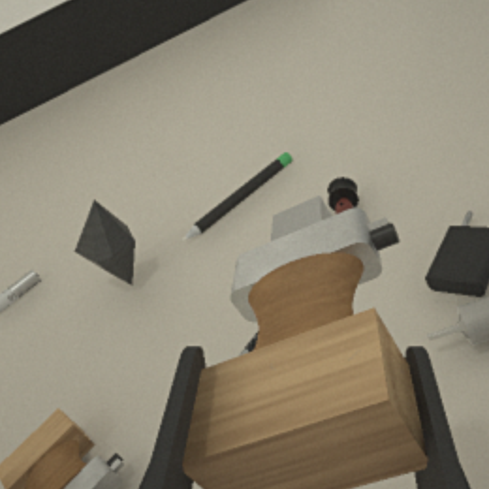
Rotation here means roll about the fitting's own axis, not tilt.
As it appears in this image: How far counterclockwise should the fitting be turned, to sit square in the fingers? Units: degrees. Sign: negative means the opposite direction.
-26.9

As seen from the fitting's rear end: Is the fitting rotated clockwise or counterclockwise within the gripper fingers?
counterclockwise

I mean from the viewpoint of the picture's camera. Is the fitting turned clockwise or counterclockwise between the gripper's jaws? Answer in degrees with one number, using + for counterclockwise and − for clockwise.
26.9

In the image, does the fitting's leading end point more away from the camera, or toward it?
away
